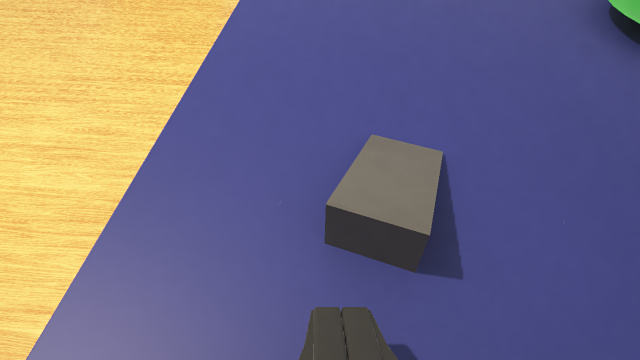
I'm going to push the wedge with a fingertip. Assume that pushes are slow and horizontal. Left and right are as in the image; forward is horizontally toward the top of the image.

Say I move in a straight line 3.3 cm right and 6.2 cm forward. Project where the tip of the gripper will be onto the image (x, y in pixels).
(401, 205)

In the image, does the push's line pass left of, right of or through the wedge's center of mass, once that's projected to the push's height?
Right of it

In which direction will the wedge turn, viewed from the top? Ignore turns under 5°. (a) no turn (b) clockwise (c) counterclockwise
c
